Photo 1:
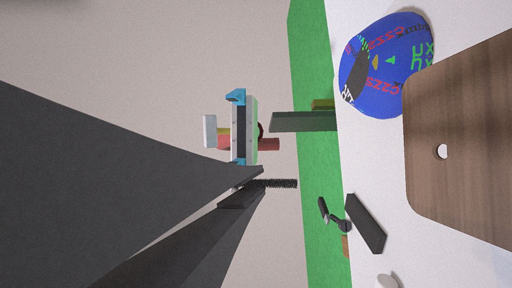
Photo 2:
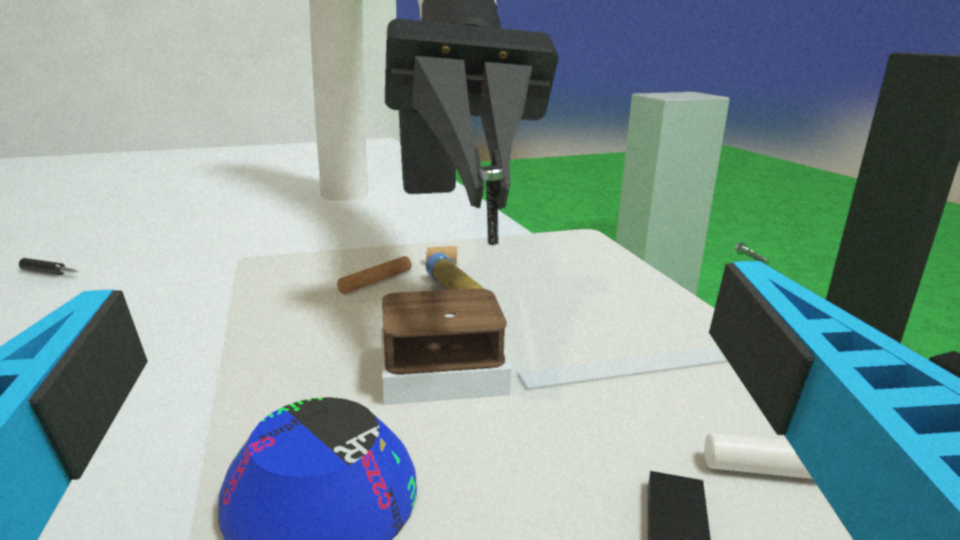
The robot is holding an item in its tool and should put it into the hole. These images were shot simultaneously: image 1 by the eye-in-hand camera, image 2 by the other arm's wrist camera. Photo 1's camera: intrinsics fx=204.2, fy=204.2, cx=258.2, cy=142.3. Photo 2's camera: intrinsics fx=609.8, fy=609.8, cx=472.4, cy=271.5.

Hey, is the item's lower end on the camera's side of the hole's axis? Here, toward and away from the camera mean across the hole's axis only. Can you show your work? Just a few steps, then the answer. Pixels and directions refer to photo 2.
Photo 2: tip at (493, 243), hole at (449, 313)
Photo 1: tip at (297, 183), hole at (440, 151)
Let g be the gap along the axis, d the offset away from photo 2's camera, and s the offset to the right in photo 2
s ≈ 22.5 mm
In photo 2 it looks 34.1 mm out along the axis: 0.9 g + 0.44 d - 0.02 s = 34.1
In photo 1 it looks 62.5 mm out along the axis: 0.73 g - 0.68 d + 0.14 s = 62.5
Solving: g = 53.2 mm, d = -30.2 mm
Final answer: Yes
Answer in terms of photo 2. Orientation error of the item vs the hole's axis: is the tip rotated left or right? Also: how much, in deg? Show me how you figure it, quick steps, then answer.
Tip at (493, 243)
30 mm back along its center line: (491, 184)
If it were straight, that would be at (494, 183)
The difference has a component of 3.2 px left
At about 2.13 px/mm, that's 3.2 / 2.13 = 1.5 mm
Its tail end leans asin(1.5 / 30) = 3° that way, so its tip points right
Final answer: Right, 3 degrees
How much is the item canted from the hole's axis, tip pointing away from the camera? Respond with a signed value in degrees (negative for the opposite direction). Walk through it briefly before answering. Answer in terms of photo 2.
Tip at (493, 243)
30 mm back along its center line: (491, 184)
If it were straight, that would be at (494, 183)
The difference has a component of 0.3 px towards the camera
At about 0.53 px/mm, that's 0.3 / 0.53 = 0.6 mm
Its tail end leans asin(0.6 / 30) = 1° that way, so its tip points away from the camera
Final answer: +1
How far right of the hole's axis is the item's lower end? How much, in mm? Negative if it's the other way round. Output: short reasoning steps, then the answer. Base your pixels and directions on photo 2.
Tip at (493, 243), hole at (449, 313)
Gap along the axis ≈ 53.6 mm
Pushed straight in, it lands at (490, 340)
Its miss has a component of 41.2 px right
Scale that way ≈ 1.83 px/mm
Offset = 41.2 / 1.83 = 22.5 mm
Final answer: +22.5
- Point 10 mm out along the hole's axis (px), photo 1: (417, 152)
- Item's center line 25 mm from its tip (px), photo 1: (253, 182)
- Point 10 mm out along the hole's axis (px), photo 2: (449, 297)
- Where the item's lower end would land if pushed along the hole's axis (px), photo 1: (388, 180)
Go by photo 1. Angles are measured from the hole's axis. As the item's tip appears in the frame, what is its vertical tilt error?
Tip tilted down
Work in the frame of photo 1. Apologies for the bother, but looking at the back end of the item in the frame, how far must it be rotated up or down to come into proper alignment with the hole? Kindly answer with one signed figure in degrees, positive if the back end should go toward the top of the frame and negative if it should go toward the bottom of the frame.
-3°
